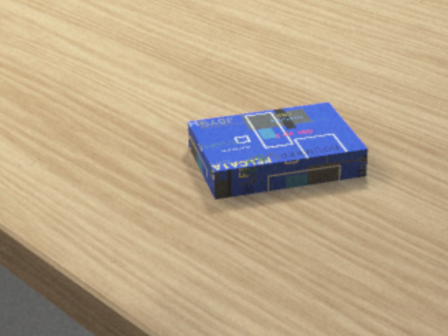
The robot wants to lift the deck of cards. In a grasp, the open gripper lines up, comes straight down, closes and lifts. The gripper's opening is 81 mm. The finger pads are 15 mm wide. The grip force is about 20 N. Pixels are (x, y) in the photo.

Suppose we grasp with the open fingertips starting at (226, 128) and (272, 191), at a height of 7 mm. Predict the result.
It's held firmly, and lifts cleanly.
